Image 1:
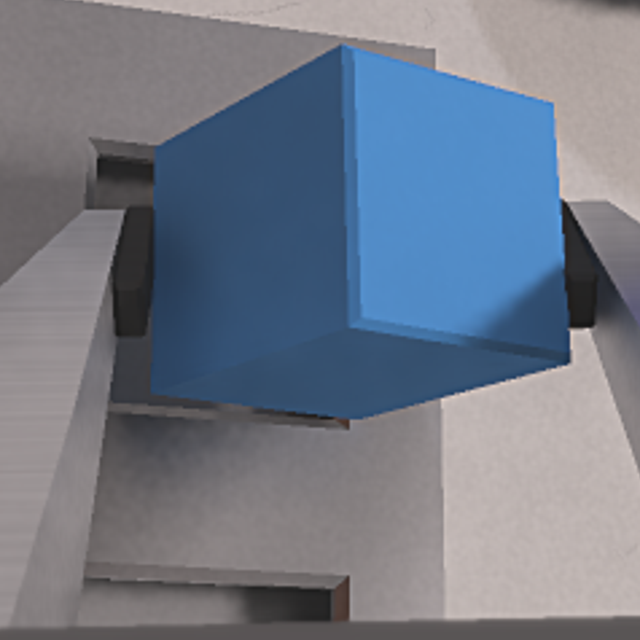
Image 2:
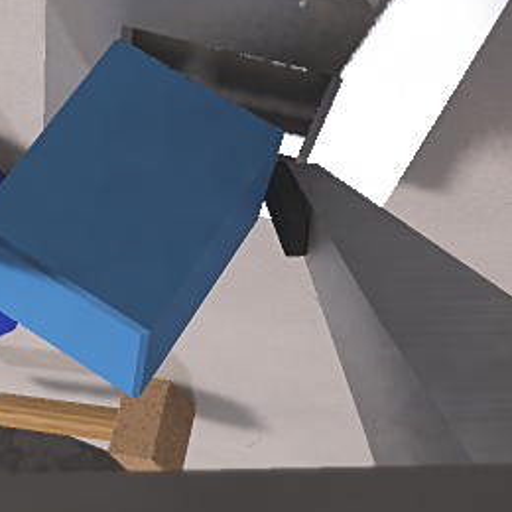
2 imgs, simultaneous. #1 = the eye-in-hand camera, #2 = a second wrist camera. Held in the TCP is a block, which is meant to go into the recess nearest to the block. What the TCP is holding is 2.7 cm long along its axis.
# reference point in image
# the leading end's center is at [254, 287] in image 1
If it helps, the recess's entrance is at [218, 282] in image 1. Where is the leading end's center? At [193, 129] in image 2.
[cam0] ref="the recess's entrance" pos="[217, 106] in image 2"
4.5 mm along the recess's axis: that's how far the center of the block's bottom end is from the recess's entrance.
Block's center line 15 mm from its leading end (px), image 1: [363, 244]
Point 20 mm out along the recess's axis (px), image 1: [281, 209]
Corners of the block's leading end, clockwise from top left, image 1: [156, 157], [343, 198], [348, 413], [153, 388]
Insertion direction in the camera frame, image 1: [-0.27, 0.34, 0.90]
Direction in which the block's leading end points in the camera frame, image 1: [-0.58, 0.28, 0.77]
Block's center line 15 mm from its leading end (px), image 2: [119, 231]
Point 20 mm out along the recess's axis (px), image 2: [179, 264]
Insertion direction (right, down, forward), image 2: [0.25, -0.85, 0.46]
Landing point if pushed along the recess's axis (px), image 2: [201, 95]
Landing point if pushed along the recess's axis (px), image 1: [240, 301]
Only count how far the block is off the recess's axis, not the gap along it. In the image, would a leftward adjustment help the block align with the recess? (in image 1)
Yes
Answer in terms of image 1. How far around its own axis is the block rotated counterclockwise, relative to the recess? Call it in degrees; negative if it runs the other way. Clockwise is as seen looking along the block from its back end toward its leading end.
2.1
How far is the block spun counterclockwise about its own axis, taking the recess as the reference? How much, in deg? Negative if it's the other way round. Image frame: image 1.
2.1
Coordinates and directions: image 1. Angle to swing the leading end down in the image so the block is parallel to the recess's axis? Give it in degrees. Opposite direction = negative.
0.5
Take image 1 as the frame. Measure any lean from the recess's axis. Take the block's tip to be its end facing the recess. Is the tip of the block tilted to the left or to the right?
The tip is tilted to the left.
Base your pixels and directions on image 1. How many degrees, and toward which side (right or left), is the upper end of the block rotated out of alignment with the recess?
19.4° to the right
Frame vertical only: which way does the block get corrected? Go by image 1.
Toward the top
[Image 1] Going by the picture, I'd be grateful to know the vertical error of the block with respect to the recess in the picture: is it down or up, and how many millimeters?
Down, 1.5 mm
